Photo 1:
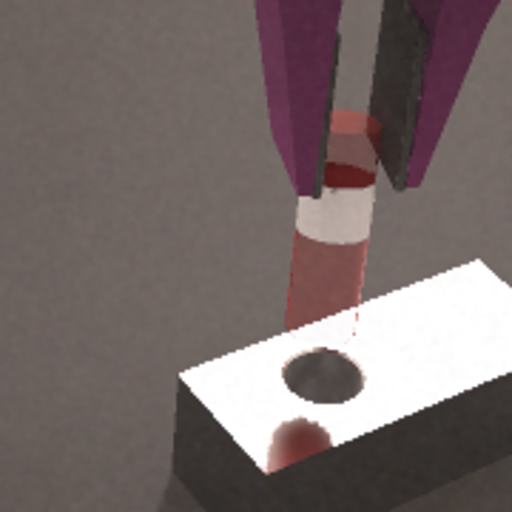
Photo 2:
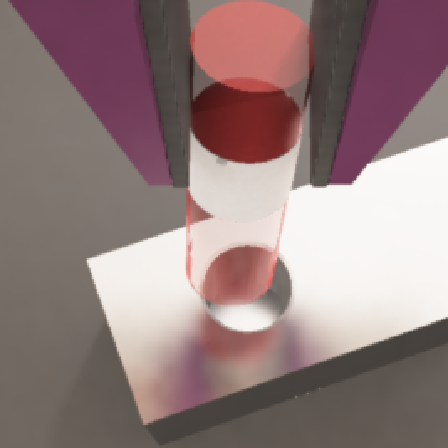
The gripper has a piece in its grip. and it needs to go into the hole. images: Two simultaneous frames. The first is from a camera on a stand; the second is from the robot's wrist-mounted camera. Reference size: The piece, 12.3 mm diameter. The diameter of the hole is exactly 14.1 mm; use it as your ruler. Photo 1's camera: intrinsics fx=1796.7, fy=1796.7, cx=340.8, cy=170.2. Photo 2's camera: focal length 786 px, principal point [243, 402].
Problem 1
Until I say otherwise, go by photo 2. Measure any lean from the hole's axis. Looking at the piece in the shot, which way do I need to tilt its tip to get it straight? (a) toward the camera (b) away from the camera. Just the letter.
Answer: b
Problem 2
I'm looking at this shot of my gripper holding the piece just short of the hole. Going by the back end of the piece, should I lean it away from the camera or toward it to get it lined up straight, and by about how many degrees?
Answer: Toward the camera, 14°
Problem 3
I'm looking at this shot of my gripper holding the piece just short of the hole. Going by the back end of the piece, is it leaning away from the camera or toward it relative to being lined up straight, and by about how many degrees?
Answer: Away from the camera, 14°
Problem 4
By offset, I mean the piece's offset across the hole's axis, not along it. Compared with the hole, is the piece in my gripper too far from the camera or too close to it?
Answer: It's too close to the camera.
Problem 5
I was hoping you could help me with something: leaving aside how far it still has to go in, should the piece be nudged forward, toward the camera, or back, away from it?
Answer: back
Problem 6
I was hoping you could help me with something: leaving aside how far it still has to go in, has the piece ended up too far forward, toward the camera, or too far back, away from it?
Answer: forward
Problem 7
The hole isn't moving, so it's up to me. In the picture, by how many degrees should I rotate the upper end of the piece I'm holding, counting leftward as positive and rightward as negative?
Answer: 5°
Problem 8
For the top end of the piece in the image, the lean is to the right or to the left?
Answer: right
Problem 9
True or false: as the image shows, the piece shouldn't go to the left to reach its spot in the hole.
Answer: True
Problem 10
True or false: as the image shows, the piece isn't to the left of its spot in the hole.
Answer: False
